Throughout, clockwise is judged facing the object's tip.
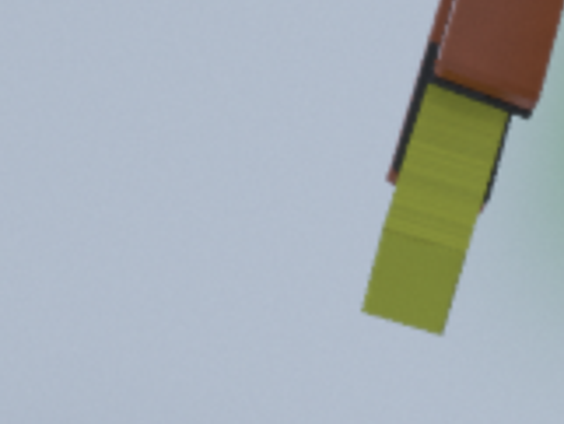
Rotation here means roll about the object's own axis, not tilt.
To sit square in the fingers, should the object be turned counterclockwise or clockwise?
clockwise
